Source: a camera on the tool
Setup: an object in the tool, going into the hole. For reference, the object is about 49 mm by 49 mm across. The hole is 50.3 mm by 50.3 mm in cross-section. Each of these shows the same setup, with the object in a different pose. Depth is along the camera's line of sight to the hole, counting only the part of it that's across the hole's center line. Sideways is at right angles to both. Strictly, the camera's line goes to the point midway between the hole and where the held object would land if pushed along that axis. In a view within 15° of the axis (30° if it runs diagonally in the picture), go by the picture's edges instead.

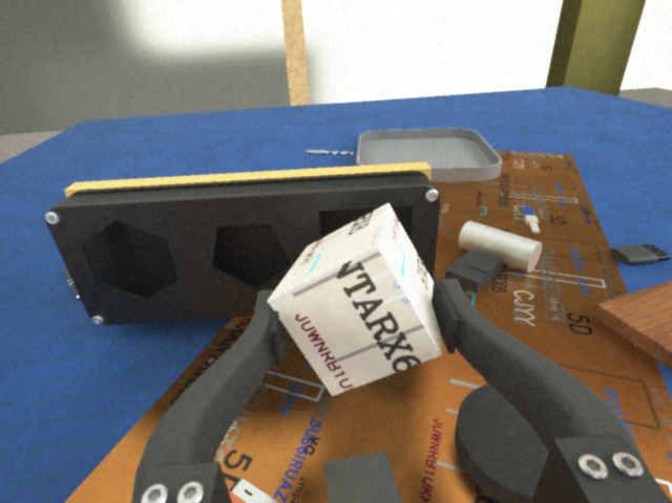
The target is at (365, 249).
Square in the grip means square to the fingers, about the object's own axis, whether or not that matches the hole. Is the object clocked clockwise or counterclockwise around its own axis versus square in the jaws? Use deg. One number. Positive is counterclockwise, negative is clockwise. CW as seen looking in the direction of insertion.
28
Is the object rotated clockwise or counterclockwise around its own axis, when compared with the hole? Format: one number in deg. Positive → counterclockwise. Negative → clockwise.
29

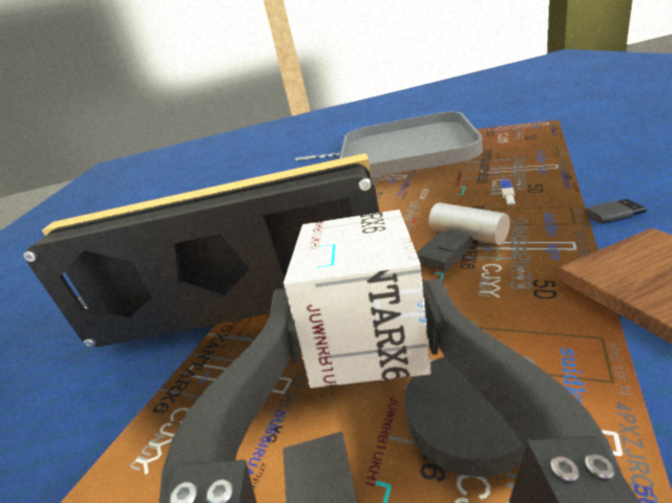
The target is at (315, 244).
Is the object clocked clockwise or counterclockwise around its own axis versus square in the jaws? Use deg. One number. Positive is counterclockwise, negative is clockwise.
7
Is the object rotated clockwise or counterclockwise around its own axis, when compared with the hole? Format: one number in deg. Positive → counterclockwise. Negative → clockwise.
-2

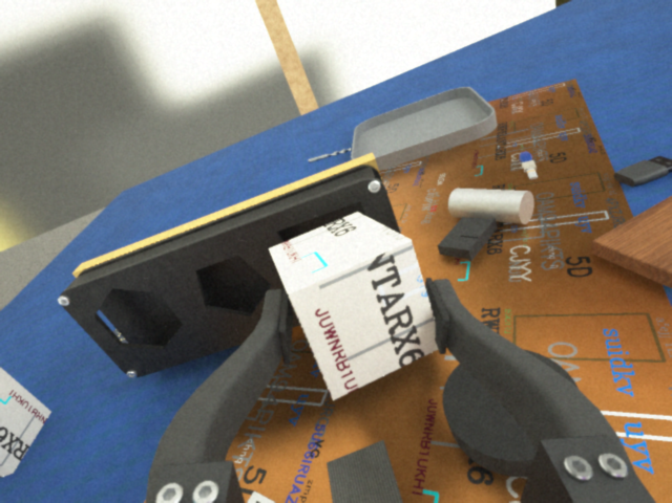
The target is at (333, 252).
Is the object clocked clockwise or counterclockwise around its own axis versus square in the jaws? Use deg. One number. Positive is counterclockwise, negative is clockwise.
16
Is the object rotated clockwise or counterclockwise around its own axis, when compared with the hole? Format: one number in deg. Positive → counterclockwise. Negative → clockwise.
-3

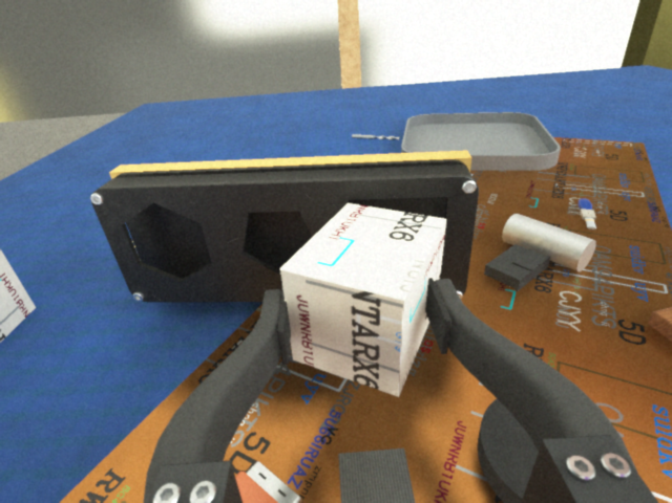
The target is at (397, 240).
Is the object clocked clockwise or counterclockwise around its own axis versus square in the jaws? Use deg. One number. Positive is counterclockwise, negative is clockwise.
0
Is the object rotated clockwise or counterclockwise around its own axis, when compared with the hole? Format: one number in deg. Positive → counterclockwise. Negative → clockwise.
-1

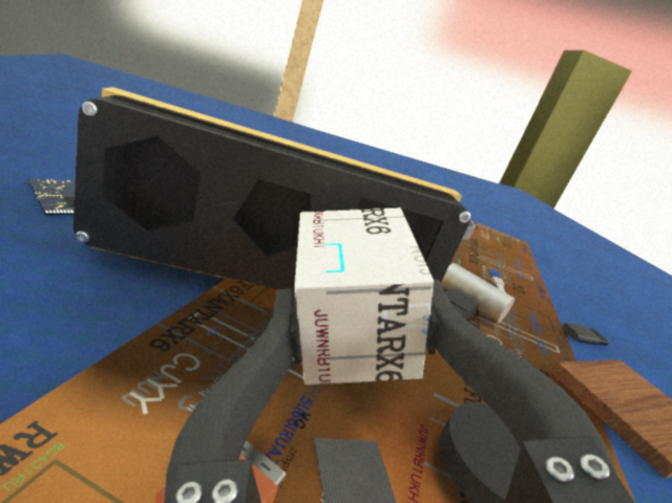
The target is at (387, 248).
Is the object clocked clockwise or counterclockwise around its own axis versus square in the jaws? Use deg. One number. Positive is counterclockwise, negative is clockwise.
-1
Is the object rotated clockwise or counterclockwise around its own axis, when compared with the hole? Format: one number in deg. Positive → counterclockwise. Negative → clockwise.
19

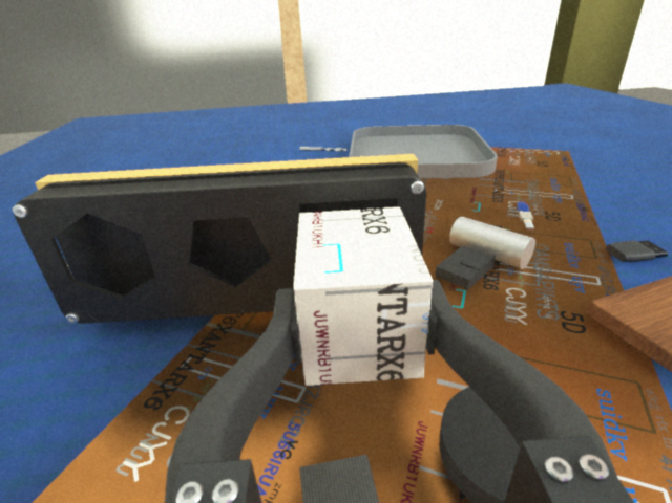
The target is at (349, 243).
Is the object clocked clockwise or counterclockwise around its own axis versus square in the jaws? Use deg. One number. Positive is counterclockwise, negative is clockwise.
0
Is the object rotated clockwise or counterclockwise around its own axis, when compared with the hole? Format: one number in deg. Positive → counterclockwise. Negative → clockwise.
0

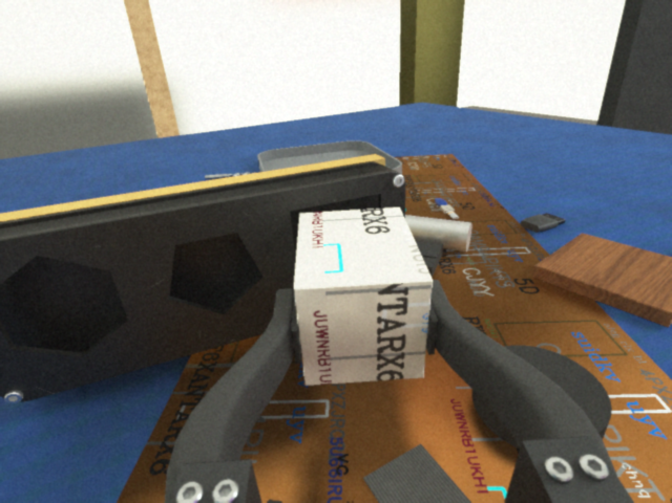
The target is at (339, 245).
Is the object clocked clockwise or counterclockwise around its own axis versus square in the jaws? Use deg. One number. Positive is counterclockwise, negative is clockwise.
0
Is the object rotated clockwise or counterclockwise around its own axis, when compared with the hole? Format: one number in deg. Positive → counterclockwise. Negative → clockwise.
0

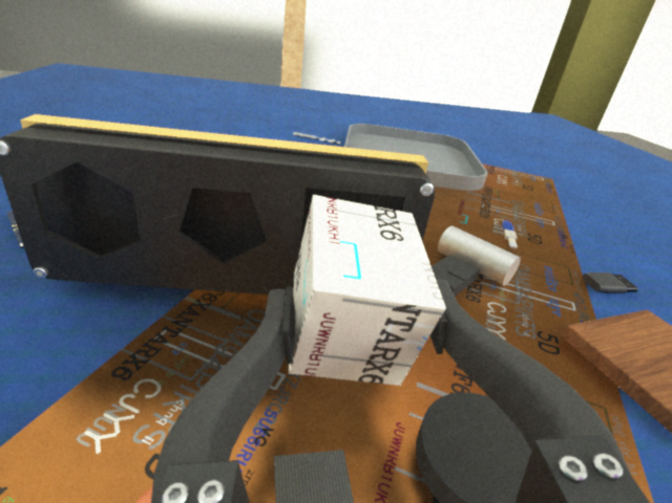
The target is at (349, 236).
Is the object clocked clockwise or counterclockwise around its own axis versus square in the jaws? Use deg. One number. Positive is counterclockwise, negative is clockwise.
-16
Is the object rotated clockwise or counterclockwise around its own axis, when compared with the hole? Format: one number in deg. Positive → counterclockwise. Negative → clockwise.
-7
